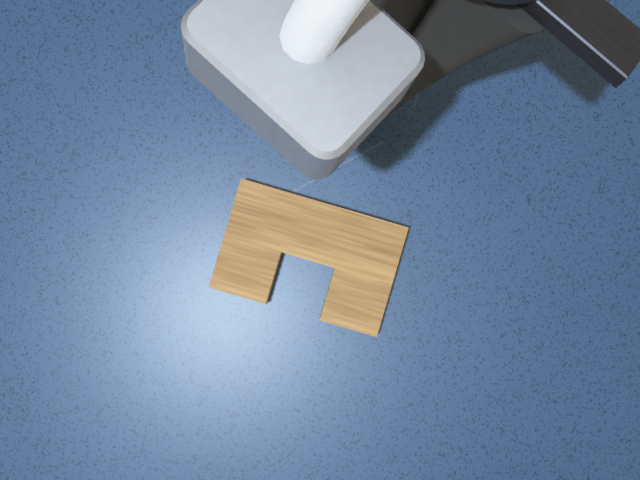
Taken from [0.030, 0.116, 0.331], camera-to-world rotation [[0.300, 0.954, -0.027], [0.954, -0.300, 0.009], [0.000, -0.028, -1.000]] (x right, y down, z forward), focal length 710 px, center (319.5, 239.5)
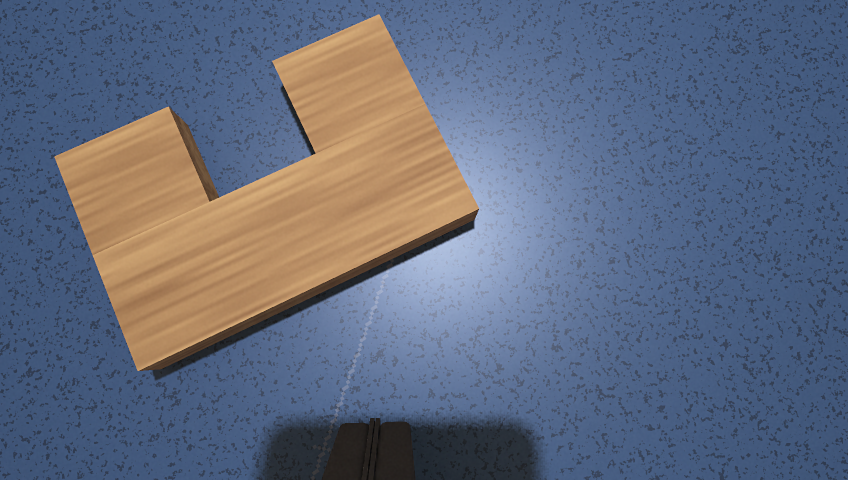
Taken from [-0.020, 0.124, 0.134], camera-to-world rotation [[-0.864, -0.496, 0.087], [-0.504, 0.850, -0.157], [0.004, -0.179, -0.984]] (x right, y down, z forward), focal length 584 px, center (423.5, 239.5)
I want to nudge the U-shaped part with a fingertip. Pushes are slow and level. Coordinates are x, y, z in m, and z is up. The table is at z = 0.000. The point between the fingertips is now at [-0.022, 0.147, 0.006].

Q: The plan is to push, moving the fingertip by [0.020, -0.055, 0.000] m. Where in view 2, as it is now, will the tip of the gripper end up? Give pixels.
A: [426, 182]

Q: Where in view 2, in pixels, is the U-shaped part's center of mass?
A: [275, 198]

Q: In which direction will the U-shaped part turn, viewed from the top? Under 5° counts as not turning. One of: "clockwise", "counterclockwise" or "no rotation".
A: counterclockwise
